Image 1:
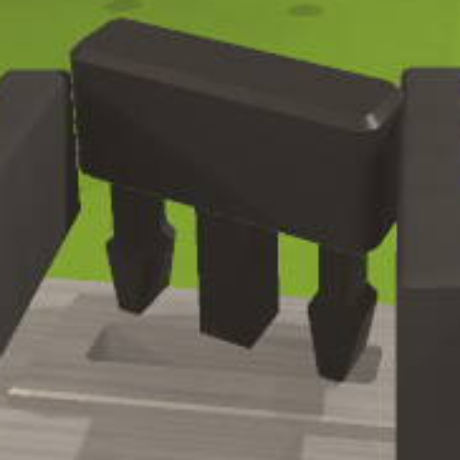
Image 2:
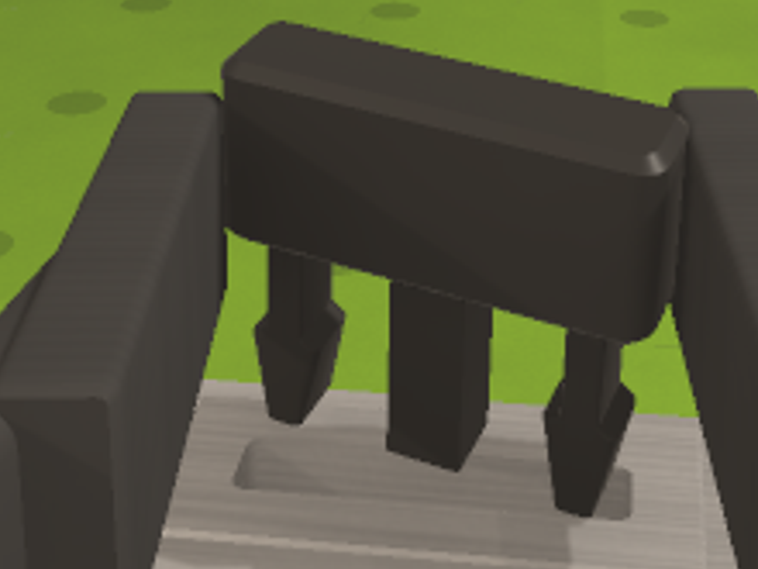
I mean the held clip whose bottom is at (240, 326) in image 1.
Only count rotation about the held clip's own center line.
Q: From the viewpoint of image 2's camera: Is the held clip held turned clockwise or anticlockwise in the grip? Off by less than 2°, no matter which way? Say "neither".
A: clockwise
